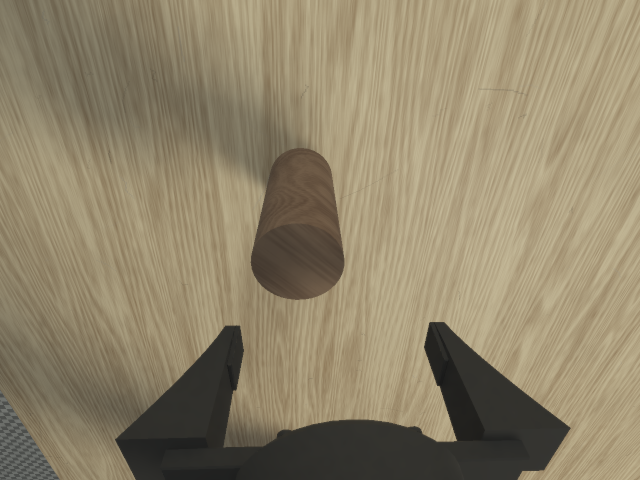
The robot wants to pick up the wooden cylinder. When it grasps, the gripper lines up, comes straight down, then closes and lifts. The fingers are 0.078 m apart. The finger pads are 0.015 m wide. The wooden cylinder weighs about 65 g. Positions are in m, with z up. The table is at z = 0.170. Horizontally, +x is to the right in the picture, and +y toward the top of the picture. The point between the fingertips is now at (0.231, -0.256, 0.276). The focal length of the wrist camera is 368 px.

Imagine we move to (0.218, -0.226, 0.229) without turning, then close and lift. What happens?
It's held firmly, and lifts cleanly.

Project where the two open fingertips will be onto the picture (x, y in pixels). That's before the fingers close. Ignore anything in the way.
(221, 222) and (381, 220)

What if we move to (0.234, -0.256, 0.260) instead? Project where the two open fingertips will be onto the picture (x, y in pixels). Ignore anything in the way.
(252, 311) and (422, 308)

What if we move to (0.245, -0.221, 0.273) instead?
(269, 265) and (473, 262)

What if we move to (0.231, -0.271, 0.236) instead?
(256, 300) and (401, 298)

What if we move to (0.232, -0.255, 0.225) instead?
(257, 264) and (401, 262)
